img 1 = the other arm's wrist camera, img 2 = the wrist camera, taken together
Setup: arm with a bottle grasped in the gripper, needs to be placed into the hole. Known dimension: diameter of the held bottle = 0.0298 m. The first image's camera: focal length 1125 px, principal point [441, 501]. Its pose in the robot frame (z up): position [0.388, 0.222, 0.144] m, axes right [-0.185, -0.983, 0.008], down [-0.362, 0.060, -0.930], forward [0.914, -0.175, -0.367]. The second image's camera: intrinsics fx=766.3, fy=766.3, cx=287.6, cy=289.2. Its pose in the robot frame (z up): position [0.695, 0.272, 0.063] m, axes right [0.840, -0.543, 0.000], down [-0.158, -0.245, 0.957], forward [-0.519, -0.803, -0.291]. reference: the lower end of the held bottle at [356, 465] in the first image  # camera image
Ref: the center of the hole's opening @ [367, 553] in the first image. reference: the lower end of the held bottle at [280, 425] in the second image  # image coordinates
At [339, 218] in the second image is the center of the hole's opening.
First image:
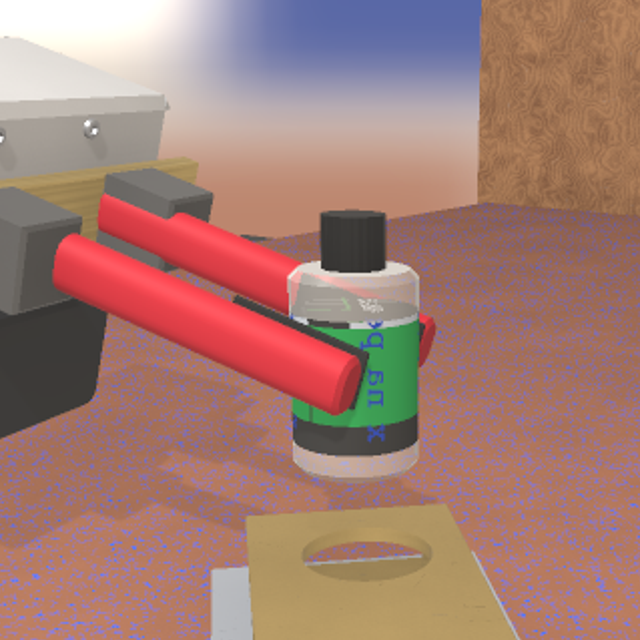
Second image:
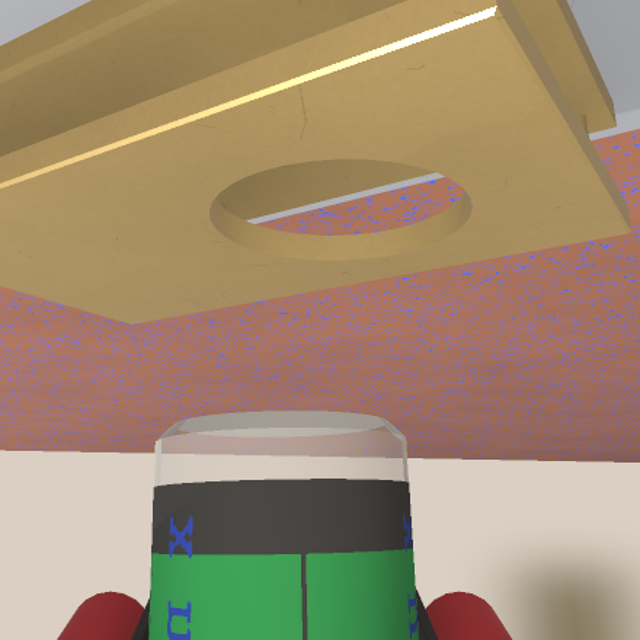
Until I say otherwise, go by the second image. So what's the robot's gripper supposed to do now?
Shift the bottle 8 mm right. Then guide it straight in.

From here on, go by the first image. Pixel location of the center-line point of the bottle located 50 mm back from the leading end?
[353, 255]

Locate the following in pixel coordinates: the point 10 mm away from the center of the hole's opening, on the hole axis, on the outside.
[366, 517]

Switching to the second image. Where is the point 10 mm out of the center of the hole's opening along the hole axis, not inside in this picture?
[341, 291]

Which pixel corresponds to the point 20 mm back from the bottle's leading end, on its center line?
[283, 603]

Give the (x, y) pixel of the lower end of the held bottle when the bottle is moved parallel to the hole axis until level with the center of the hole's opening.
[281, 221]

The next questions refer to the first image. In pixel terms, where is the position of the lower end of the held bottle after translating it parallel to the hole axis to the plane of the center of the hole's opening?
[358, 565]

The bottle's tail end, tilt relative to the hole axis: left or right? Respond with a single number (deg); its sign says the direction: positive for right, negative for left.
0
